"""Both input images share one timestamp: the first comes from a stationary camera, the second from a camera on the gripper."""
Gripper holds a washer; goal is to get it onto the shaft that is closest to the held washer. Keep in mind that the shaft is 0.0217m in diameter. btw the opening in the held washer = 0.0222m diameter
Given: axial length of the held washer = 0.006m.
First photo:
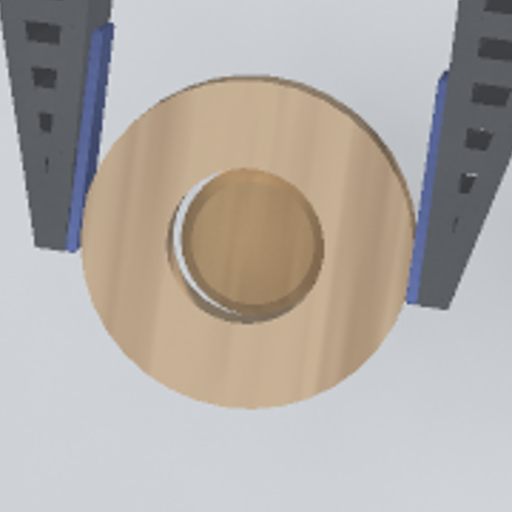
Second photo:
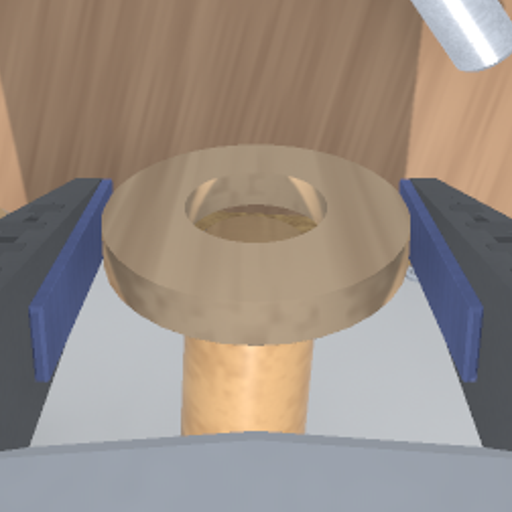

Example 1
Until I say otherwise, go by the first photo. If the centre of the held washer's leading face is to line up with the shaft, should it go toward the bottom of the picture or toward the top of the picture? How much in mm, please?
1 mm down
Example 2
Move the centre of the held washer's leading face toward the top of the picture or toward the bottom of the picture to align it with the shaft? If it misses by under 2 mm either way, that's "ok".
ok
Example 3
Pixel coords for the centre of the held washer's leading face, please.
(251, 238)
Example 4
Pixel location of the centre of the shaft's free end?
(252, 243)
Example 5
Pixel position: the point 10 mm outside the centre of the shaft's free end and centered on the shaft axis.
(238, 255)
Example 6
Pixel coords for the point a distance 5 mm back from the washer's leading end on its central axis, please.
(246, 244)
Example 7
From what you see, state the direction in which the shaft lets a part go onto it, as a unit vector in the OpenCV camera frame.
[0.30, -0.21, 0.93]
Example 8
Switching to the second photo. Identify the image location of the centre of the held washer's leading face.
(255, 239)
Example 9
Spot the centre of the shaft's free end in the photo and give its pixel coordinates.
(255, 244)
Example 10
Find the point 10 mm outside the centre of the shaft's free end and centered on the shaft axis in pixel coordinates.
(258, 187)
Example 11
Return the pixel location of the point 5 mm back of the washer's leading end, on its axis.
(255, 210)
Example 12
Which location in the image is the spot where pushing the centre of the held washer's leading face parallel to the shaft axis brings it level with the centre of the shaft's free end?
(255, 247)
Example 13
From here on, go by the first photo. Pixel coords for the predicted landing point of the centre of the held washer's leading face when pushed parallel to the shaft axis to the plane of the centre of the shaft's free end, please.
(253, 236)
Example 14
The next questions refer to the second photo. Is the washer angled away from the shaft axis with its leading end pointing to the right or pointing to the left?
right
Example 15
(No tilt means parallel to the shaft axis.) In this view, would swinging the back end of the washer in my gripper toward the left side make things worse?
Yes
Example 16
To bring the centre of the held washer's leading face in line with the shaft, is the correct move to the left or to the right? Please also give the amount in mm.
0 mm
